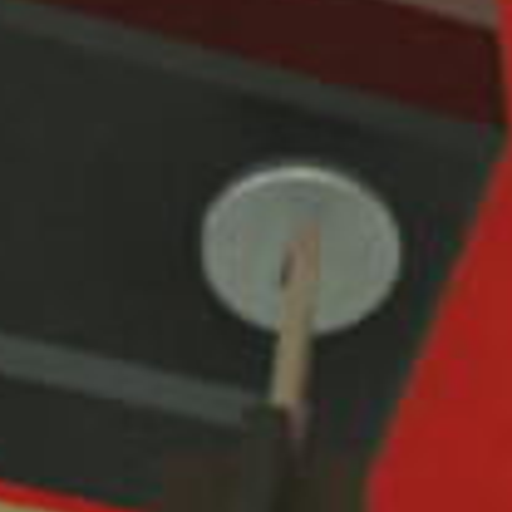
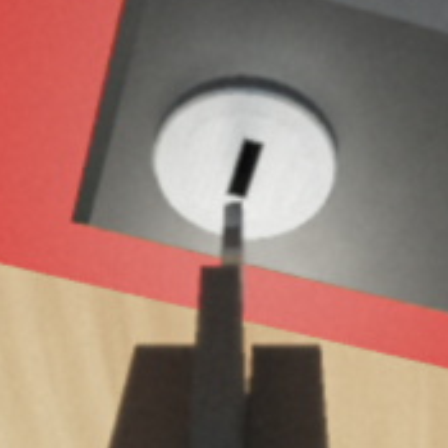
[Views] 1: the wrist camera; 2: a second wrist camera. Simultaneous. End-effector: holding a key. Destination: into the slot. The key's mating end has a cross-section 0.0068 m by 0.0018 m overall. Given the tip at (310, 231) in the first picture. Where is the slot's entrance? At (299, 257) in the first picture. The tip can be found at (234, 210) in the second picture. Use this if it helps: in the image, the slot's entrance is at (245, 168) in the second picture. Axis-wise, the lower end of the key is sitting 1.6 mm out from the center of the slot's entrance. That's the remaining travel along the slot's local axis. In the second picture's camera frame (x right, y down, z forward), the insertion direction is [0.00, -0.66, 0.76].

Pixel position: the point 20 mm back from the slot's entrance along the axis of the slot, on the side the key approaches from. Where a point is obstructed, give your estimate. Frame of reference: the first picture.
(289, 400)
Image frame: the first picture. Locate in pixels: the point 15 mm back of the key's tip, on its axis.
(294, 358)
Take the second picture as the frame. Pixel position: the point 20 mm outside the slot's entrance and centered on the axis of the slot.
(231, 308)
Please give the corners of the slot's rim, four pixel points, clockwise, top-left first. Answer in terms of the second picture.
(243, 136), (265, 142), (246, 199), (224, 194)
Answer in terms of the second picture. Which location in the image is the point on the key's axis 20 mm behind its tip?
(230, 323)
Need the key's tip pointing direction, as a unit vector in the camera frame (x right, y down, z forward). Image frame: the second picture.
[-0.05, -0.52, 0.85]
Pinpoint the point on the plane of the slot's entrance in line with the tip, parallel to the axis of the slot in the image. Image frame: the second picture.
(235, 200)
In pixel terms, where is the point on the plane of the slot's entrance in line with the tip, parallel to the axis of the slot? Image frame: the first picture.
(310, 221)
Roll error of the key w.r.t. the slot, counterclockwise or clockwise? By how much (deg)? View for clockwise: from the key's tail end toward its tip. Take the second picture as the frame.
18° counterclockwise
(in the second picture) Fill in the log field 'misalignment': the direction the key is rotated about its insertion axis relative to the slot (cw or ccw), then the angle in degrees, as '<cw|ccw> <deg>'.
ccw 18
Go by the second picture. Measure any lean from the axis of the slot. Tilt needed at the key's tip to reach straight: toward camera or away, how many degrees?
Toward, 10°
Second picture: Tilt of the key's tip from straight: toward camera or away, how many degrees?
Away, 10°
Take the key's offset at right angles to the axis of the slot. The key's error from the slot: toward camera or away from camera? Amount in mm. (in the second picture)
Away from camera, 3.9 mm.
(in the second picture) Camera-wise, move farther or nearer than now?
Nearer
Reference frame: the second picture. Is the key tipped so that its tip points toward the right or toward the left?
Its tip points toward the left.
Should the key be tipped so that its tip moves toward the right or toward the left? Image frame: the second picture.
Its tip should move toward the right.
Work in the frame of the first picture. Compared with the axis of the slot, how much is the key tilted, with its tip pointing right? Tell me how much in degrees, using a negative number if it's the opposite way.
2
